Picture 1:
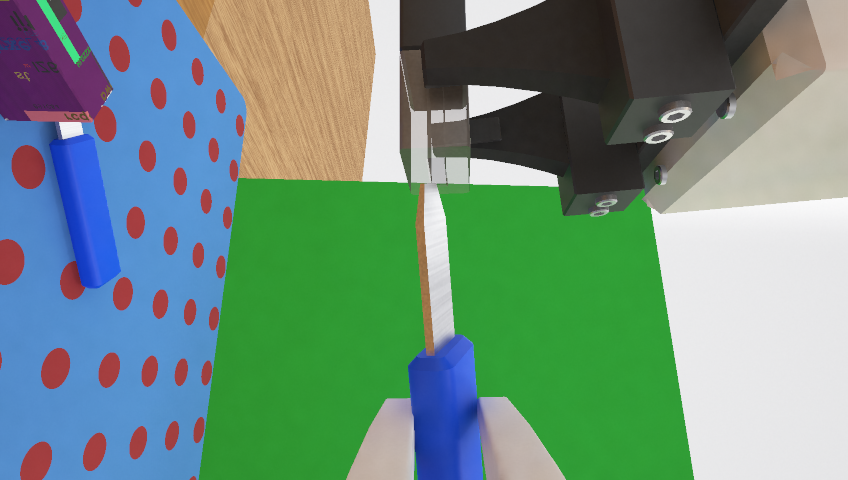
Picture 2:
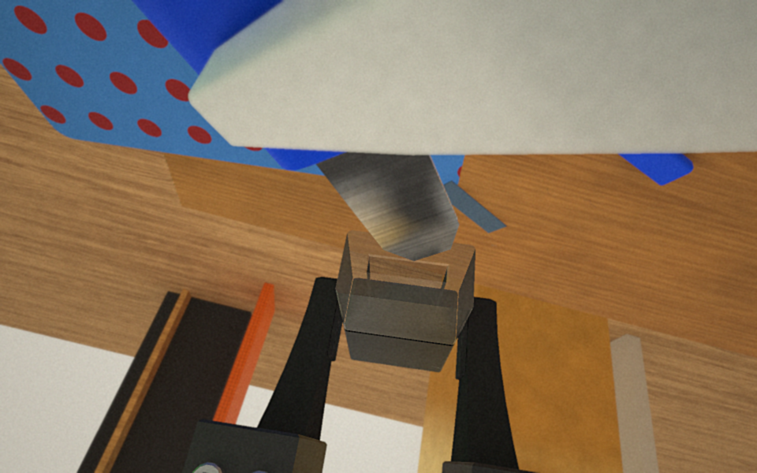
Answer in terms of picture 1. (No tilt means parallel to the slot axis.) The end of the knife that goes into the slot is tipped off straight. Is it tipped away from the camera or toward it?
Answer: toward
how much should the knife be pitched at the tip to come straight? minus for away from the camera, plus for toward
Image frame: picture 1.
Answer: -21°
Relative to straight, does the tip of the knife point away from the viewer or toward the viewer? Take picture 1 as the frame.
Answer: toward
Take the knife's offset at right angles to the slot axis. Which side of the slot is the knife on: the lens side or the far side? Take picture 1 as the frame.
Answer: the lens side
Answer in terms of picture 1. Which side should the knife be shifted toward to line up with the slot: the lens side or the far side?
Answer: the far side
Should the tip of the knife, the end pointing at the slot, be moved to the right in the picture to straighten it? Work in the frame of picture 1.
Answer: Yes
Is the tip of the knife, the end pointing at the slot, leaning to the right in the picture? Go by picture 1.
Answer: No
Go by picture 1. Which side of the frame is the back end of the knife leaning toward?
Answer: Right
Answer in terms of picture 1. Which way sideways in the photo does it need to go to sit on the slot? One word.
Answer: right
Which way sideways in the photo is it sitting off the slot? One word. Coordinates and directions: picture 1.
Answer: left
